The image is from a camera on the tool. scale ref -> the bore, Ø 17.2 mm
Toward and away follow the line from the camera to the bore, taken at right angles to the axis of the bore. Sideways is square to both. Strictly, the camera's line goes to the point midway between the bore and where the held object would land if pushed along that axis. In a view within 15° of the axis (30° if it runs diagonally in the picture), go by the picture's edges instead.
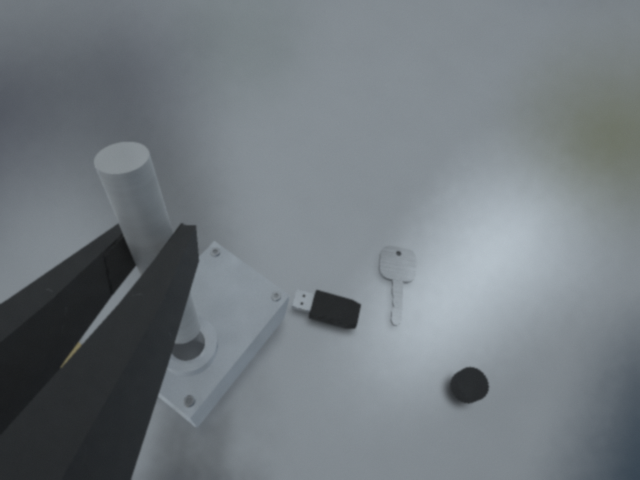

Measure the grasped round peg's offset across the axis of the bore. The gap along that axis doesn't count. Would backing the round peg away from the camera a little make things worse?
Yes
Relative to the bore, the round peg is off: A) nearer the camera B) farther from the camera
B
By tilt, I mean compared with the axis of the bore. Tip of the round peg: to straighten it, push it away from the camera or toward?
Away
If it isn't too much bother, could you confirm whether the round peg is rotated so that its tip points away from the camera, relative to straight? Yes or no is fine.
No
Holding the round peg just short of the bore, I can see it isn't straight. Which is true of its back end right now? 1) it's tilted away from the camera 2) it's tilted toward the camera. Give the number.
1
